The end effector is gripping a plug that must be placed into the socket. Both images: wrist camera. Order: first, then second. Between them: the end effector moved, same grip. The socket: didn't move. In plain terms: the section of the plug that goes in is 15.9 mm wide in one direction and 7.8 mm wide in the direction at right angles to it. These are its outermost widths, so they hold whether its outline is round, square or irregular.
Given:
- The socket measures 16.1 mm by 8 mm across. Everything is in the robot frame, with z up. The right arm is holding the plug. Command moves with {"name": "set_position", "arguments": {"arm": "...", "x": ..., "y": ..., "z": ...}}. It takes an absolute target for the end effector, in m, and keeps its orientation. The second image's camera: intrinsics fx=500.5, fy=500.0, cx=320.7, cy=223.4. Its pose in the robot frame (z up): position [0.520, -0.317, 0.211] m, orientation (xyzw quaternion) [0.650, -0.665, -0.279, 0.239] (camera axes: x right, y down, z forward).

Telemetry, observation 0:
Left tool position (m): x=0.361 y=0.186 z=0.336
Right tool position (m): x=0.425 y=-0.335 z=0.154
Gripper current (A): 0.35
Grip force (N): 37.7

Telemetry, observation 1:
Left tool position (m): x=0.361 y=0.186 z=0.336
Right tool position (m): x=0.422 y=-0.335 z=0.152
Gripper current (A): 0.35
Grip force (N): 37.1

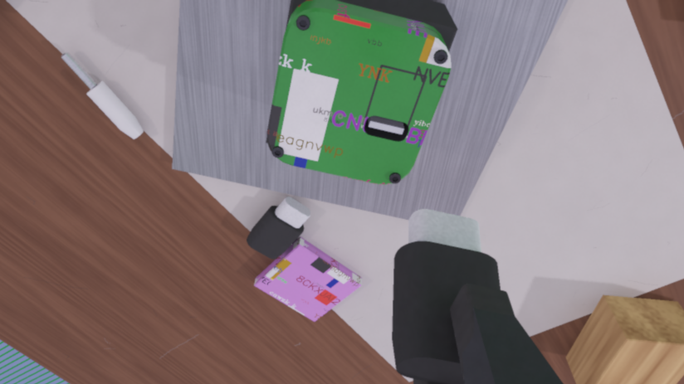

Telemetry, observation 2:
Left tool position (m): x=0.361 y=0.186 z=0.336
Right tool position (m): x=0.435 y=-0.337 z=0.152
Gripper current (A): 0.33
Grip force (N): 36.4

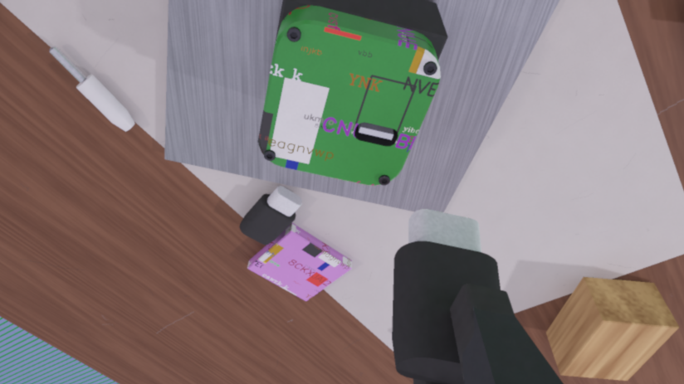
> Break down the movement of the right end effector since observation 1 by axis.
x=0.013 y=-0.002 z=0.000
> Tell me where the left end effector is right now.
x=0.361 y=0.186 z=0.336
